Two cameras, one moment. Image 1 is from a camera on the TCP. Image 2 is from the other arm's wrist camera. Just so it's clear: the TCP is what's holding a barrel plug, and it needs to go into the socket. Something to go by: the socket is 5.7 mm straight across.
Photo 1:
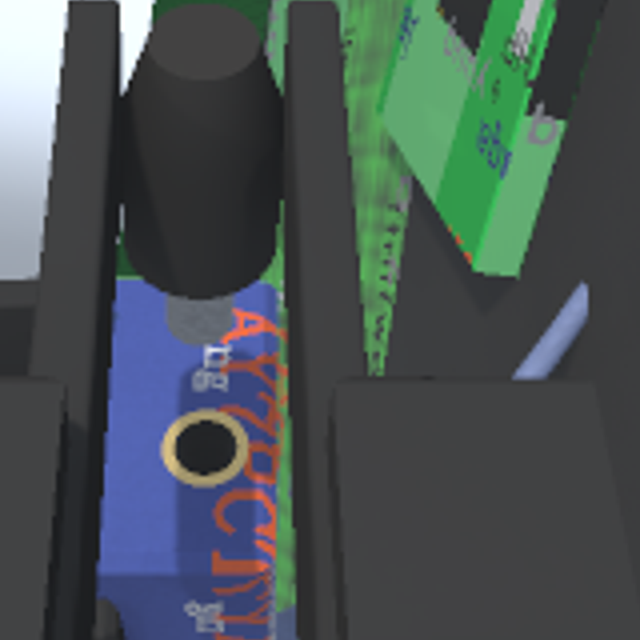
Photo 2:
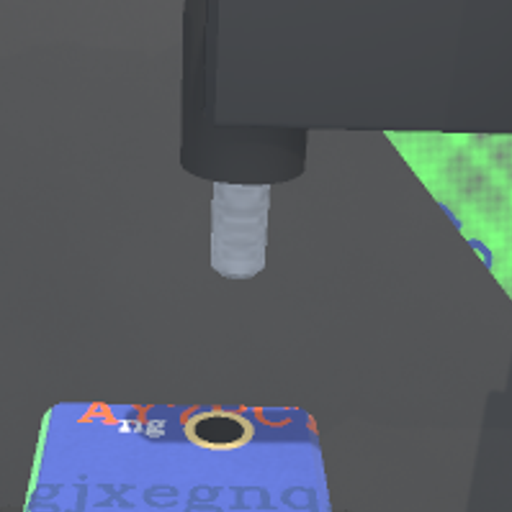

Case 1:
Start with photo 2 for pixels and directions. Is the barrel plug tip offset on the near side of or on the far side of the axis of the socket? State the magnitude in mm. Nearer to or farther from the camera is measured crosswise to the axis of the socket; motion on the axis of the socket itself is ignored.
Far side, 0.2 mm
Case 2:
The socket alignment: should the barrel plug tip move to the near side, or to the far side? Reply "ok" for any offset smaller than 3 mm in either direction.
ok
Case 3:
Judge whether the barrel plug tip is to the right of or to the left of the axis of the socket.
Right
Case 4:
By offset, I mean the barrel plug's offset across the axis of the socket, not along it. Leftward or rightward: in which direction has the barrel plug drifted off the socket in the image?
Rightward
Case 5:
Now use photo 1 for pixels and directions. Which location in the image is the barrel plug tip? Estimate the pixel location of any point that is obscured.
[199, 324]
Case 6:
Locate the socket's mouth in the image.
[205, 447]
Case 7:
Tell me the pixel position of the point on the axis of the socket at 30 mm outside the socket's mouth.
[195, 229]
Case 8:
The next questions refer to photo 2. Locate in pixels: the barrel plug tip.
[237, 271]
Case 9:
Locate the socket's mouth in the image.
[219, 430]
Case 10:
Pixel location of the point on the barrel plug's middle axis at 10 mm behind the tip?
[242, 175]
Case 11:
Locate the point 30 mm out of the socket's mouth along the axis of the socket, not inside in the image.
[229, 171]
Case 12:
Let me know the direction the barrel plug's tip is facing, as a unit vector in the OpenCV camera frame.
[-0.05, 0.82, 0.56]
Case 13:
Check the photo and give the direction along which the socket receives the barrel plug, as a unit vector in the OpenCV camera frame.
[-0.04, 0.80, 0.60]
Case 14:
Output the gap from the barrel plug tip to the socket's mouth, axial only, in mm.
19.6 mm
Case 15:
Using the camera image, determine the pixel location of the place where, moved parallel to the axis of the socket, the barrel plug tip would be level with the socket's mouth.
[229, 429]
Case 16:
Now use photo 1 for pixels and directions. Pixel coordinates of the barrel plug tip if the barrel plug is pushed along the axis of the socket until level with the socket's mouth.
[206, 459]
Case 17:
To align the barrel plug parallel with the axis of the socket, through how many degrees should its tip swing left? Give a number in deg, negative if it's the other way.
-2
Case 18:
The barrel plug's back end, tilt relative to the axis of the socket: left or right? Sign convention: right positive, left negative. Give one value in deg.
2
